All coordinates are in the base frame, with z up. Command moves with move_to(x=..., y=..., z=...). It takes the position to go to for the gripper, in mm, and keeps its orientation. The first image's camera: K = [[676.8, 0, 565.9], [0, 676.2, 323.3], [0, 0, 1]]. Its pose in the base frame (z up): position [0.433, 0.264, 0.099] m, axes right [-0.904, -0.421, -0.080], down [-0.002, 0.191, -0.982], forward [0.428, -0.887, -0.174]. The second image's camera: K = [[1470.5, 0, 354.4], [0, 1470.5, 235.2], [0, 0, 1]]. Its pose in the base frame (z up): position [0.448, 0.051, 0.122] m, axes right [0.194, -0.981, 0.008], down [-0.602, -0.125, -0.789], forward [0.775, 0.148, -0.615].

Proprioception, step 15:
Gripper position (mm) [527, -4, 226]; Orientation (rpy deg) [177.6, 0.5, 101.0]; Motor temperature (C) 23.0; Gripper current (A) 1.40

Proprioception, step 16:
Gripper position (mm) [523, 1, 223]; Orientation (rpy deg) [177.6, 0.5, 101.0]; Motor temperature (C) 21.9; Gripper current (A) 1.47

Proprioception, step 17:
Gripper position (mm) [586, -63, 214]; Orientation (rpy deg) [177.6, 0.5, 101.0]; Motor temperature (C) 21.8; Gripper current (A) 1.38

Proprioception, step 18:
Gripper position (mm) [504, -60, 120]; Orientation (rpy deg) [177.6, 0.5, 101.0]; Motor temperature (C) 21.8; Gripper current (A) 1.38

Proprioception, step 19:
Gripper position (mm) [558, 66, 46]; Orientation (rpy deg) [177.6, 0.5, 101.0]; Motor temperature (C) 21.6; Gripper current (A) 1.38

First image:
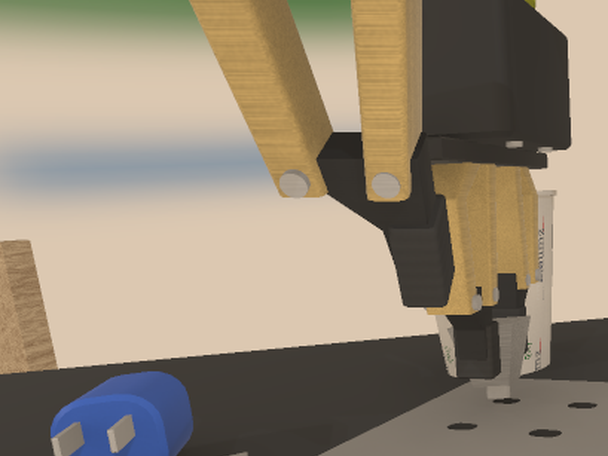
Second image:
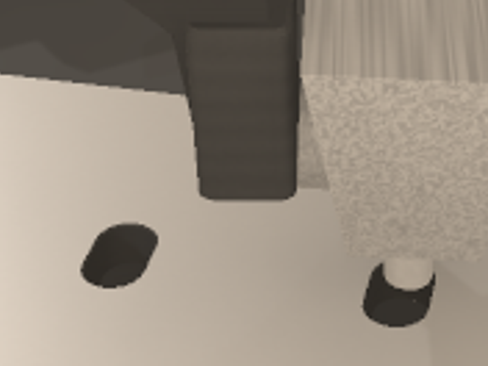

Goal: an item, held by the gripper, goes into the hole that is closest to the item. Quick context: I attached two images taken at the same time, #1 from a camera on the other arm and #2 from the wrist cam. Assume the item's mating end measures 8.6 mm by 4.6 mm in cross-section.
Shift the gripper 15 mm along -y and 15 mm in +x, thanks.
move_to(x=573, y=51, z=46)

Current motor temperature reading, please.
21.6 C
